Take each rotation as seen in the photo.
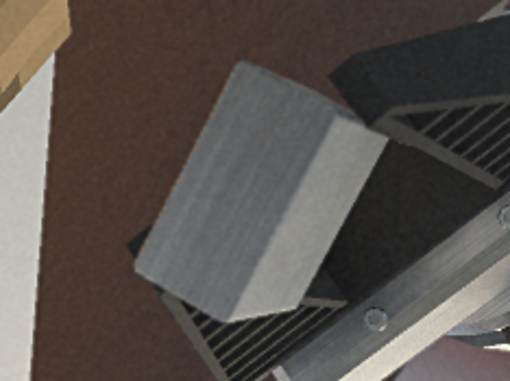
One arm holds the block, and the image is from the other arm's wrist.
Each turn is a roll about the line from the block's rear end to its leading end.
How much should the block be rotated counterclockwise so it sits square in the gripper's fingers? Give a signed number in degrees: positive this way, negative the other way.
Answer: -24
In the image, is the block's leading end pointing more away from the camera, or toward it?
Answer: Toward
